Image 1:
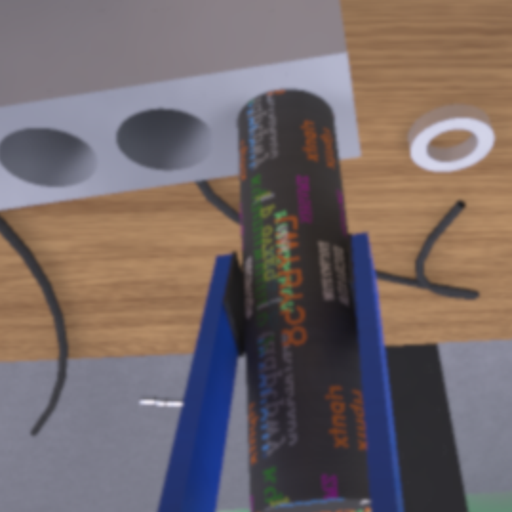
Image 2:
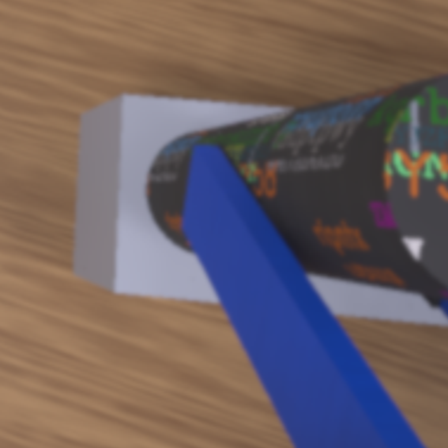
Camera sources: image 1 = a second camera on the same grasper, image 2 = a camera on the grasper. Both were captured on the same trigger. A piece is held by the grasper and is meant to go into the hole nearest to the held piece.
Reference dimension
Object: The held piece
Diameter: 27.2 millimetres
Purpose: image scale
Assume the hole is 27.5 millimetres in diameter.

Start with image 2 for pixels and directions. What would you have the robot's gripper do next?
It's lined up and straight, so slide it straight in.
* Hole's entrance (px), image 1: (285, 122)
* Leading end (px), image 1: (286, 123)
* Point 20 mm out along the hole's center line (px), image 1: (290, 180)
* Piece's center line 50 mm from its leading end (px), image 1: (298, 279)
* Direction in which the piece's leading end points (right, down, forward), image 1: [-0.08, -0.83, 0.55]
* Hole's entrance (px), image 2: (209, 193)
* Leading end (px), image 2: (209, 193)
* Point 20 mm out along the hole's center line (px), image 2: (241, 192)
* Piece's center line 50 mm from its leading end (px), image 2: (304, 191)
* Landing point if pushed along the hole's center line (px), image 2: (208, 193)
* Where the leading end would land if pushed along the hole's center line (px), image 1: (286, 122)
